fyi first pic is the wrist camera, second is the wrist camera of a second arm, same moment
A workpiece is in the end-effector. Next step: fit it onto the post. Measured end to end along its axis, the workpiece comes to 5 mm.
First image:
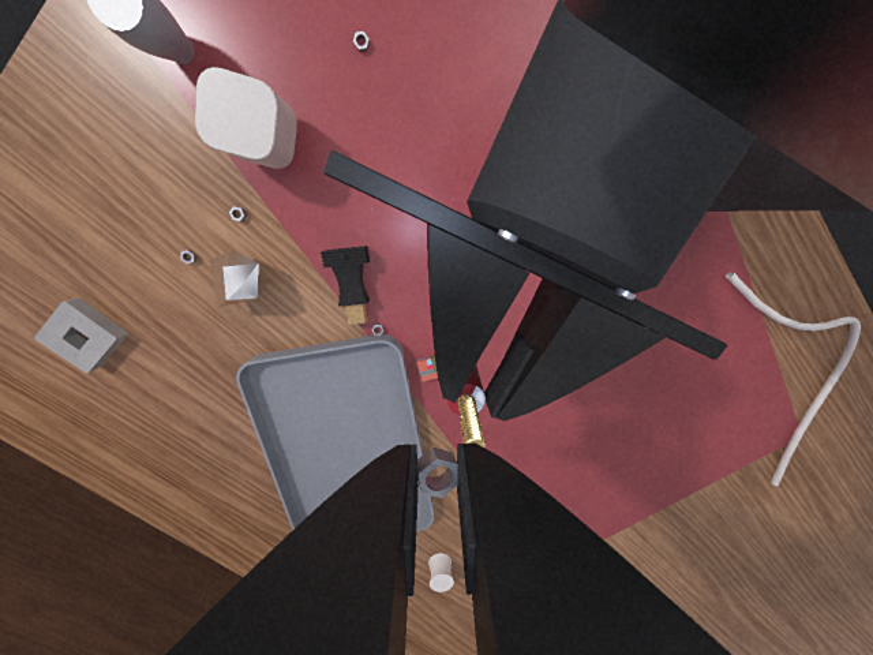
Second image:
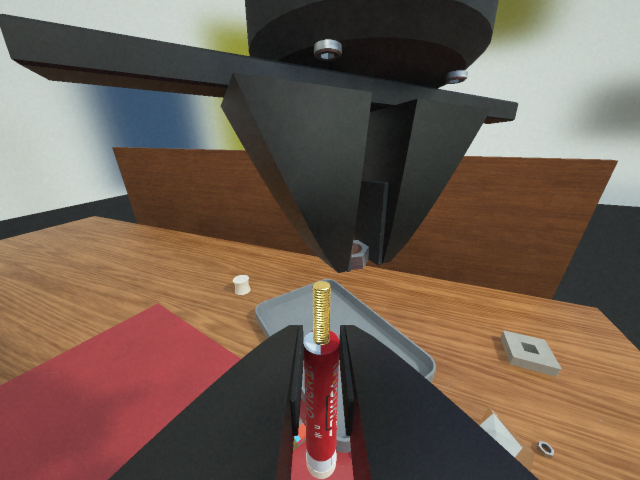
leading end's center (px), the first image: (435, 465)
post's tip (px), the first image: (474, 447)
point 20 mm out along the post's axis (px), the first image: (486, 514)
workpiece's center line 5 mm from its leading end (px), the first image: (439, 478)
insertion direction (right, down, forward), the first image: [-0.02, -0.38, 0.92]
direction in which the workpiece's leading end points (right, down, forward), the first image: [-0.21, -0.23, 0.95]
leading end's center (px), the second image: (352, 261)
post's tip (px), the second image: (321, 285)
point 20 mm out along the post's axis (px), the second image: (321, 225)
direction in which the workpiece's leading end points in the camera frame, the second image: [0.12, 0.85, 0.51]
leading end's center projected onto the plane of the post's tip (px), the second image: (351, 279)
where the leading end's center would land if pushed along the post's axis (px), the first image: (434, 446)
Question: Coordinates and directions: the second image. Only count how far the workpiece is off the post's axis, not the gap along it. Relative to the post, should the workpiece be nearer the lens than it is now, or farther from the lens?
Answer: Nearer
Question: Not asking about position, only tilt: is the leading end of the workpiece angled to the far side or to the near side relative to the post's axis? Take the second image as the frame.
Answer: far side
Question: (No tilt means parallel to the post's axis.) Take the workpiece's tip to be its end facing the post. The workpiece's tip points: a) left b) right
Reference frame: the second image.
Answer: b
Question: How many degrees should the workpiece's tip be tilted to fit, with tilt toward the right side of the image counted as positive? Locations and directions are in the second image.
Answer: -6°
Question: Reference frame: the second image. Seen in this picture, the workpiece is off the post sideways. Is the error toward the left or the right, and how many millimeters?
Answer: Toward the right, 9.8 mm
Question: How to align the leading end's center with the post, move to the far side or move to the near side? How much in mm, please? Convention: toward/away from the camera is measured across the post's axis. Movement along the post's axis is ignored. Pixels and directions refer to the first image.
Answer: 1.6 mm to the far side
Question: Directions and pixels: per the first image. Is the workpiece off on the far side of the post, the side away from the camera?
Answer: No
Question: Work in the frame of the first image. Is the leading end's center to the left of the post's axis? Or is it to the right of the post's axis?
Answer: left
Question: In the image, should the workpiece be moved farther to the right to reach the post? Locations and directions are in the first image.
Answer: Yes
